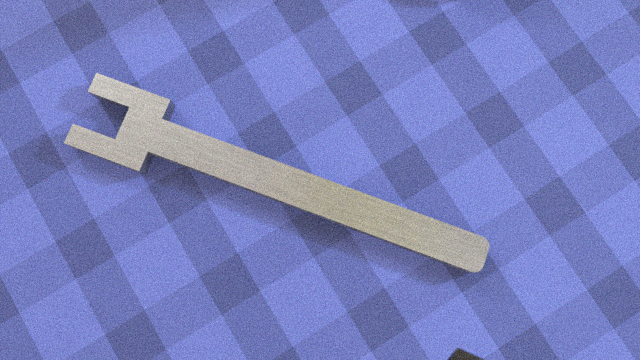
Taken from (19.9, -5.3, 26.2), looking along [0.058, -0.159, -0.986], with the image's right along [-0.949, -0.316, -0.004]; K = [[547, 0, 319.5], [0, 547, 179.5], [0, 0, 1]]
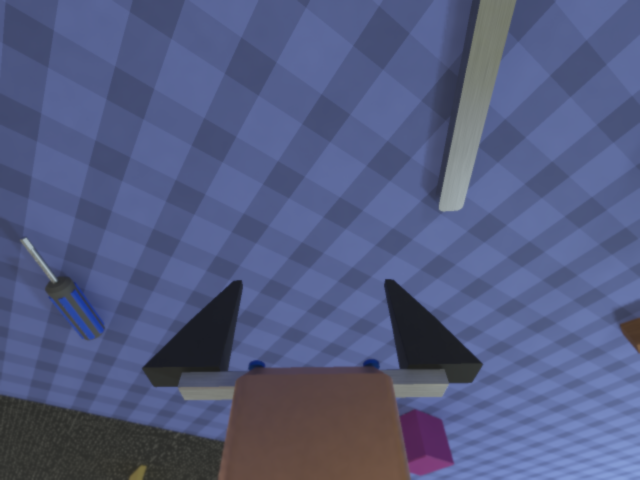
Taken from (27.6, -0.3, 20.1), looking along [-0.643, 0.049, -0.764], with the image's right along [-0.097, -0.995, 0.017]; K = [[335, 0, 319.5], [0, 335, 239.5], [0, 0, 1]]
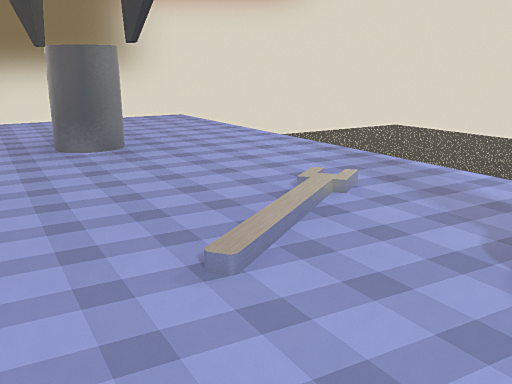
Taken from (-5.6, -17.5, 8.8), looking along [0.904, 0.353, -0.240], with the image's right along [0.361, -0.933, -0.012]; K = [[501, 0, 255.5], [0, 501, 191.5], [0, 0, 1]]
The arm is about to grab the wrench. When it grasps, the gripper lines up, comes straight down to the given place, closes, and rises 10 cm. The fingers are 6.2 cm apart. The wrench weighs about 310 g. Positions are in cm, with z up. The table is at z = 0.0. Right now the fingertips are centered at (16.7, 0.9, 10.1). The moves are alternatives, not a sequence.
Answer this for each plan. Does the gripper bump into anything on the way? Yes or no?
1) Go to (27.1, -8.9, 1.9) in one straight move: No
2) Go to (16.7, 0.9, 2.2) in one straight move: No
